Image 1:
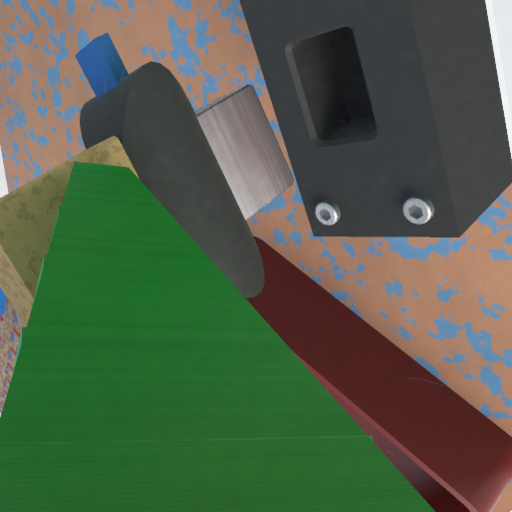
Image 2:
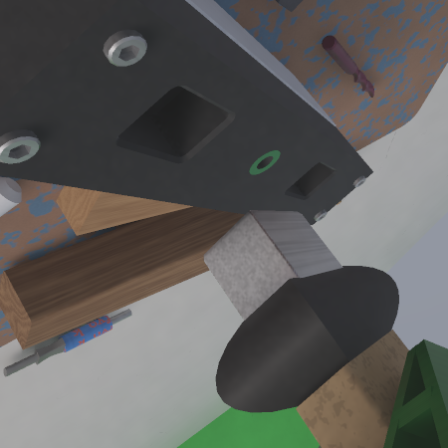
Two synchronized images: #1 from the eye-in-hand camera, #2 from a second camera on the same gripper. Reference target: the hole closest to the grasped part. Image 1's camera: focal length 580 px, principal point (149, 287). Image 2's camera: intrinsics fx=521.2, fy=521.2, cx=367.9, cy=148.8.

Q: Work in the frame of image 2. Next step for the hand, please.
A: Turn the grasped part 7° clockwise, as seen from its tail end. Then guide it straight in.

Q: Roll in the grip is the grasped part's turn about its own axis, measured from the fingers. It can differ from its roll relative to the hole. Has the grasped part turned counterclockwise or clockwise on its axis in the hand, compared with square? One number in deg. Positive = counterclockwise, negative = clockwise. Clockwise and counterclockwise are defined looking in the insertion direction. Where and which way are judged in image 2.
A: -27
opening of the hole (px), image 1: (330, 89)
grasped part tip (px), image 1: (251, 141)
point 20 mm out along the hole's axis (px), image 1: (256, 136)
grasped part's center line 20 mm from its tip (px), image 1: (157, 204)
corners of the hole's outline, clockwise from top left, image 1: (287, 46), (348, 26), (375, 134), (315, 143)
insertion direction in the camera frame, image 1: [0.71, -0.52, 0.47]
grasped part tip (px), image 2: (254, 231)
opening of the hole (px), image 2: (181, 128)
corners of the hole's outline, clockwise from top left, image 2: (117, 141), (177, 87), (233, 117), (184, 161)
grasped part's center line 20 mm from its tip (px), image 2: (334, 342)
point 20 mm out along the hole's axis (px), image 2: (250, 223)
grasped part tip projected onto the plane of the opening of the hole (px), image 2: (179, 129)
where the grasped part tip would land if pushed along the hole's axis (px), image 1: (332, 90)
